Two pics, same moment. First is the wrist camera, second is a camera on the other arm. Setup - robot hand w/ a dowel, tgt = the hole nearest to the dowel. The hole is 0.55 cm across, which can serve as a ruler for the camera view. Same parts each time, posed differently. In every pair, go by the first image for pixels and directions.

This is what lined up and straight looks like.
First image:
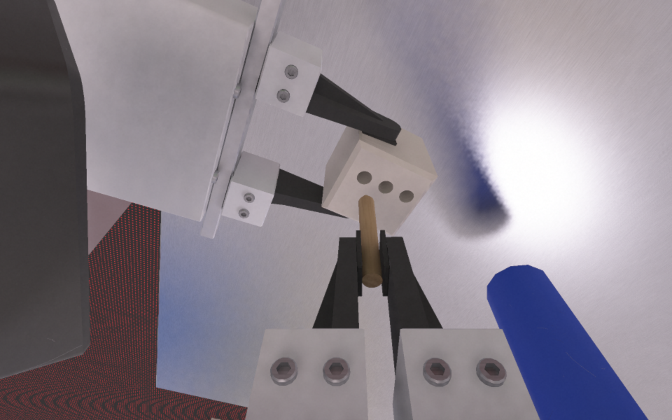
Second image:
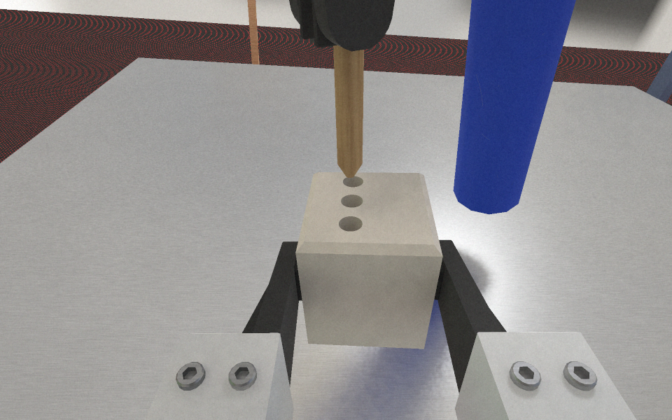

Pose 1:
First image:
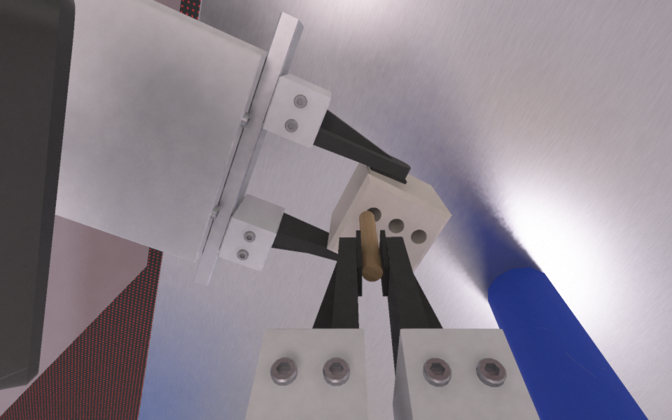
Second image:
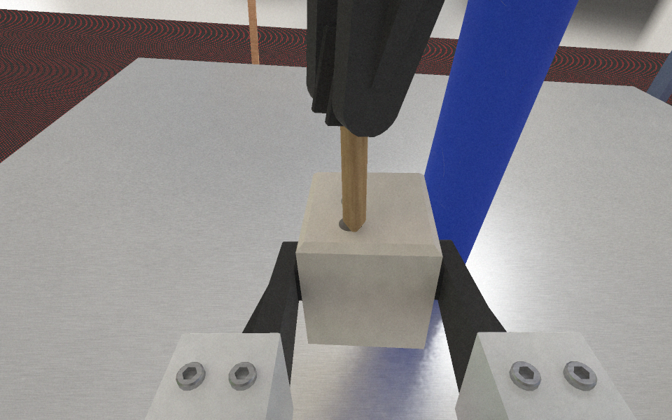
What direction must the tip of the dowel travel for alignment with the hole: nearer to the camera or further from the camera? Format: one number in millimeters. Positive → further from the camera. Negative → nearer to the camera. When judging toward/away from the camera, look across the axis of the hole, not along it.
+0.5
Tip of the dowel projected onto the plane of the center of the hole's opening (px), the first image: (366, 214)
